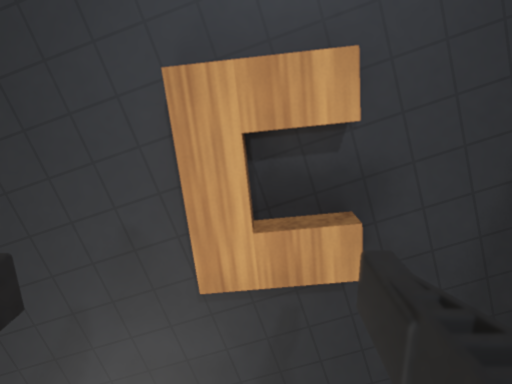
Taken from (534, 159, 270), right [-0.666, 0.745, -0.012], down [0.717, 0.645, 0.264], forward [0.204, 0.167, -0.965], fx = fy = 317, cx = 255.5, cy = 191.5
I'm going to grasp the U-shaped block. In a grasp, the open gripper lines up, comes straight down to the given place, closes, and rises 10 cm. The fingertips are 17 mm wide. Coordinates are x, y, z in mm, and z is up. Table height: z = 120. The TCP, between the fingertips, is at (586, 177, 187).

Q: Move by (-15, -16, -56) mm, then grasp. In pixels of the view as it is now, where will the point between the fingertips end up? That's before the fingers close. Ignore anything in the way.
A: (207, 171)

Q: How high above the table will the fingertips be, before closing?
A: 11 mm

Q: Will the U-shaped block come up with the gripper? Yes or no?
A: Yes

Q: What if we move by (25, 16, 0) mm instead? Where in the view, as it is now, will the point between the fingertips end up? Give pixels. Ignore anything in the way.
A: (177, 362)

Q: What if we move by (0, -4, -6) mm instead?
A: (182, 264)

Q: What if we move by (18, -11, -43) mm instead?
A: (163, 241)

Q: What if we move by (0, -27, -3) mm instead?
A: (118, 221)

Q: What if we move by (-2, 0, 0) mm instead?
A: (192, 276)

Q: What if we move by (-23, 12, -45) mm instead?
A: (266, 205)

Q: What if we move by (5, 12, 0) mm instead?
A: (208, 315)
